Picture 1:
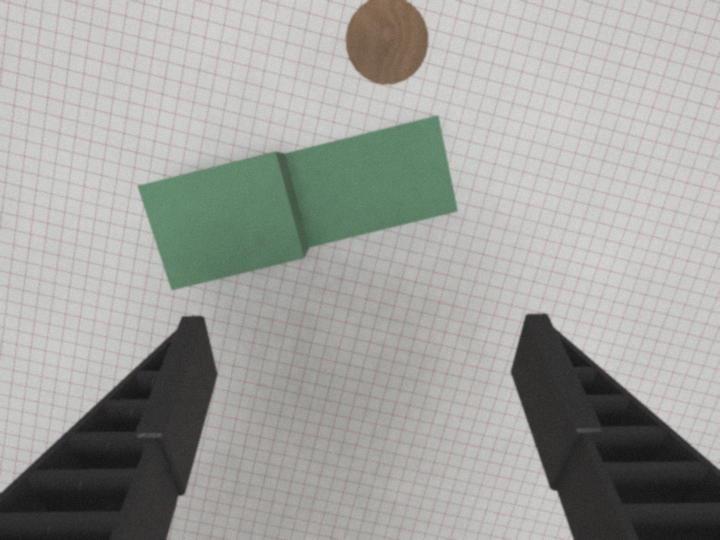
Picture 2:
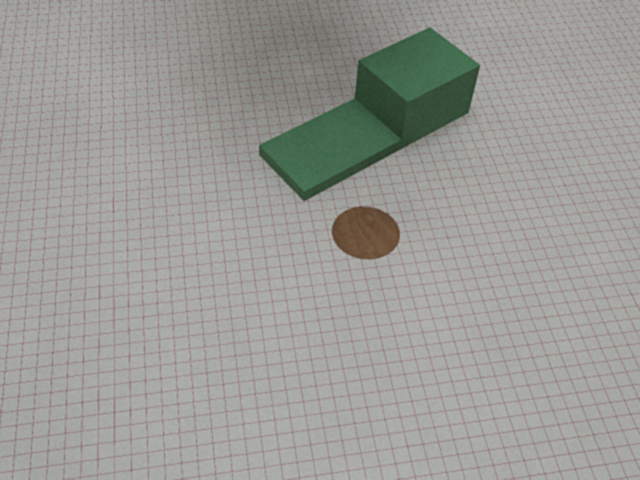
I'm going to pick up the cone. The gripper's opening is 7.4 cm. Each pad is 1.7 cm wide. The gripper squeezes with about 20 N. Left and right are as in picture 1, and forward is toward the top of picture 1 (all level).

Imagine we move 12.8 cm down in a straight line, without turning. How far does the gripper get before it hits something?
About 12.1 cm
